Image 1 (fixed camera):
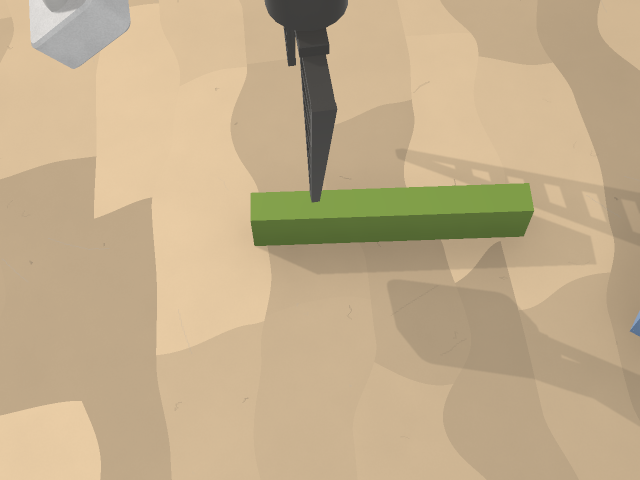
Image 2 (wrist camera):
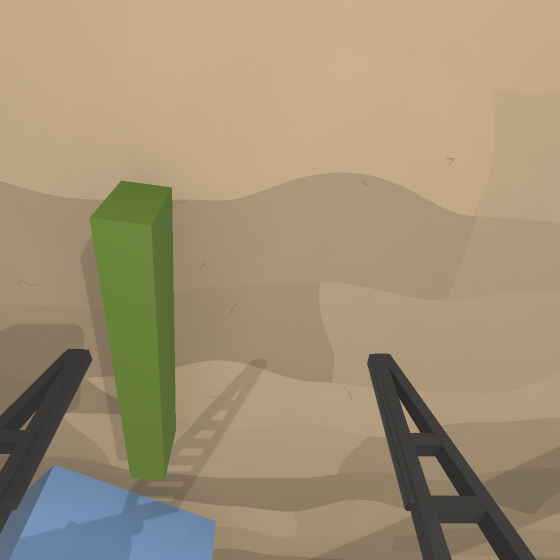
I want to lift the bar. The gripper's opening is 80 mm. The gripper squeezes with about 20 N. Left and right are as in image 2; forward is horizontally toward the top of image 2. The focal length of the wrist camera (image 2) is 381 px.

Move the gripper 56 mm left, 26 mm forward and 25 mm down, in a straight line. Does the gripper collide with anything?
No.

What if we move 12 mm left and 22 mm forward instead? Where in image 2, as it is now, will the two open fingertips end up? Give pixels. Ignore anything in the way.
(19, 294) and (334, 301)

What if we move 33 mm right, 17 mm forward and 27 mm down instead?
(213, 251) and (460, 257)

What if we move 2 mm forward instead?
(88, 348) and (368, 352)
